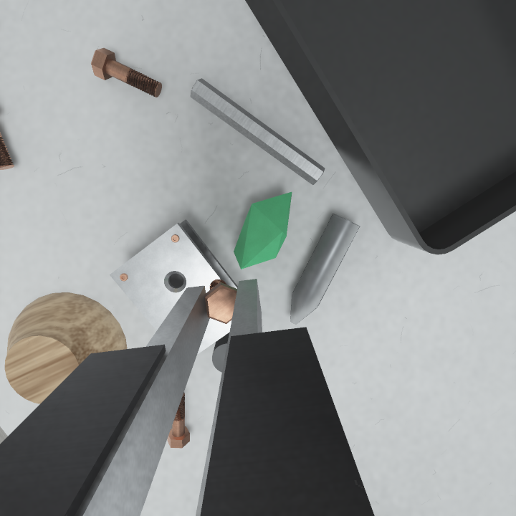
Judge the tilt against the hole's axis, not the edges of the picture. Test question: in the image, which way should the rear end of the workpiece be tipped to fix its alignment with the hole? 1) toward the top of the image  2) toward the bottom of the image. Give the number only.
2

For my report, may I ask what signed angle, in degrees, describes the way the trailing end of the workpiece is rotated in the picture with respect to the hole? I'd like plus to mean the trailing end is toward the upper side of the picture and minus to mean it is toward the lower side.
+5.2°

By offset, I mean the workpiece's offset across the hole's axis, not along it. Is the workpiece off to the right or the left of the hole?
It's off to the right.

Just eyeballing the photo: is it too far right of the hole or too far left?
It's too far right.

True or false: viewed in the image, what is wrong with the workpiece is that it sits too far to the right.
True

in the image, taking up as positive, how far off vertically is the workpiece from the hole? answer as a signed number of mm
+4.9 mm

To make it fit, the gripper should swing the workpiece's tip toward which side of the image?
Right
